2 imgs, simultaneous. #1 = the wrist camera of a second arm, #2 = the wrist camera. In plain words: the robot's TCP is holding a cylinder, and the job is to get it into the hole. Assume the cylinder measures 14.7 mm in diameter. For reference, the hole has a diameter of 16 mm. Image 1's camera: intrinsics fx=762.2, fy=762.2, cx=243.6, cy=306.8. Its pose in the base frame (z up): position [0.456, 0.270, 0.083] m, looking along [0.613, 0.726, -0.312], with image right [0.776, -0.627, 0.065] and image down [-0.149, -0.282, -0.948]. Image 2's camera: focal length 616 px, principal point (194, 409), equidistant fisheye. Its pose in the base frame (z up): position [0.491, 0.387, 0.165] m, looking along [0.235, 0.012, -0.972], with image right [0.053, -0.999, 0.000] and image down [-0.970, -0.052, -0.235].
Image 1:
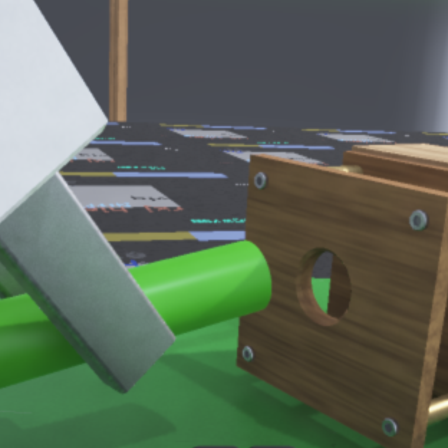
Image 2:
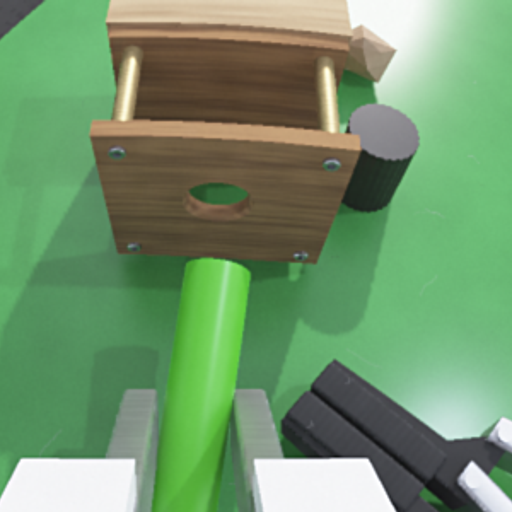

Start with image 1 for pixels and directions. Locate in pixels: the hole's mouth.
(322, 286)

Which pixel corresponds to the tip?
(250, 275)

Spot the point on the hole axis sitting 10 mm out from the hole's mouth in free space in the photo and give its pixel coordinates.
(289, 292)

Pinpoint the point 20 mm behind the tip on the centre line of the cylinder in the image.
(164, 299)

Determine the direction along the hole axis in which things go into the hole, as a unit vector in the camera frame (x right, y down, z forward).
[0.78, -0.15, 0.61]

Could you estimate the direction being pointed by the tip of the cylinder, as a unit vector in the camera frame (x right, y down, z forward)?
[0.83, -0.25, 0.50]

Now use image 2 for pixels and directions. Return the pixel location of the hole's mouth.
(218, 202)

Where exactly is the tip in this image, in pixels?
(217, 270)

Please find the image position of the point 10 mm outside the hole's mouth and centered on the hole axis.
(216, 237)

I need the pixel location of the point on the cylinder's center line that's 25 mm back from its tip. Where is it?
(201, 379)

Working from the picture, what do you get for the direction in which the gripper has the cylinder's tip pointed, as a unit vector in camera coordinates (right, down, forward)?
[0.15, -0.98, 0.10]

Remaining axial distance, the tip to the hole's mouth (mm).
22 mm

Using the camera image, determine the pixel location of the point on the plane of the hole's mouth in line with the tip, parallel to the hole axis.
(221, 190)

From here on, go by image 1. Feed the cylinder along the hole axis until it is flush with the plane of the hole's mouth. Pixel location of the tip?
(326, 263)

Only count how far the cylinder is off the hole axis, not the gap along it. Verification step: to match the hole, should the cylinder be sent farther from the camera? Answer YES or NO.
YES

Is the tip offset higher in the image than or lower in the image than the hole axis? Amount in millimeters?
5 mm higher

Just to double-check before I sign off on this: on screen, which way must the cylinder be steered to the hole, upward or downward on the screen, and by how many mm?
Downward, 5 mm

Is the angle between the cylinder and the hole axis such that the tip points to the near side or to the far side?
near side

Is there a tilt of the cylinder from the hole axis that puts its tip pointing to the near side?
yes

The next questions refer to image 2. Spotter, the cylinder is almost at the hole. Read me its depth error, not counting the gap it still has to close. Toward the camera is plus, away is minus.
+6 mm

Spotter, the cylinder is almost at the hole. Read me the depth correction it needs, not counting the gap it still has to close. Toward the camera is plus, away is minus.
-6 mm
